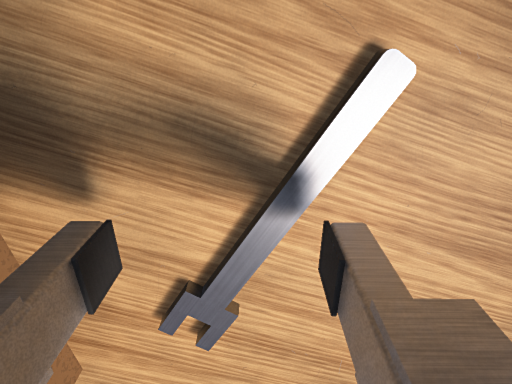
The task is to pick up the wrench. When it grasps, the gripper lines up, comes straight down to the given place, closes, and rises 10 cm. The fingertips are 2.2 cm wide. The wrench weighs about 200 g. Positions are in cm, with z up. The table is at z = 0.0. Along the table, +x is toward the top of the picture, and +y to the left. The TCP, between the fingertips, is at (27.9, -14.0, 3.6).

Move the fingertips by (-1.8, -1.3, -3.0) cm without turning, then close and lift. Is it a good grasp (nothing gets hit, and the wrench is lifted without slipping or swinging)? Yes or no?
Yes

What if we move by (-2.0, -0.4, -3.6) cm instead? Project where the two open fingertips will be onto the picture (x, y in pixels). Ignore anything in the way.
(164, 236) and (311, 236)

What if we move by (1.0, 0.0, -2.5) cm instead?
(137, 190) and (311, 191)
